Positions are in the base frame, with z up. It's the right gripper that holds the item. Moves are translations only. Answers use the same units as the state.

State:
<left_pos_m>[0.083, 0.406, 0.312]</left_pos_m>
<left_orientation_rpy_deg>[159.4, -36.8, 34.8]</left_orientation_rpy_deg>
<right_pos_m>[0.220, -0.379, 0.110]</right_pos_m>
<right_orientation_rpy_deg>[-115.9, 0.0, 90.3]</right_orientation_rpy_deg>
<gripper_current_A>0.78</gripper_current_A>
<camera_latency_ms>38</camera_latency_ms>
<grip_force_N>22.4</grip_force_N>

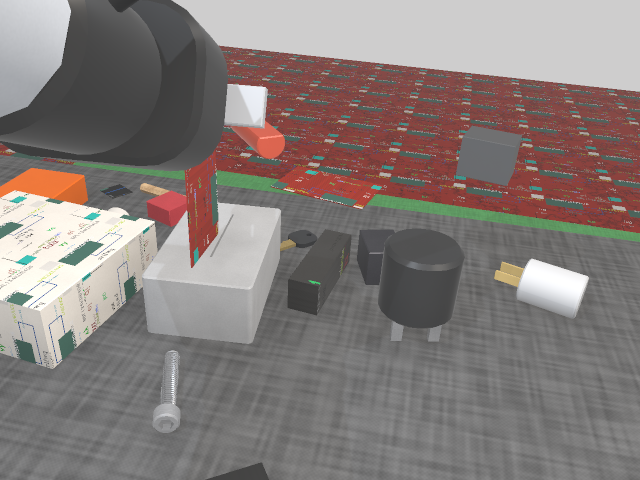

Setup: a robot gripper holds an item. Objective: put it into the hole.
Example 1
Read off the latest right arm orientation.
[-115.9, 0.0, 90.3]

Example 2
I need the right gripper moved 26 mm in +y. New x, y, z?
[0.220, -0.353, 0.110]
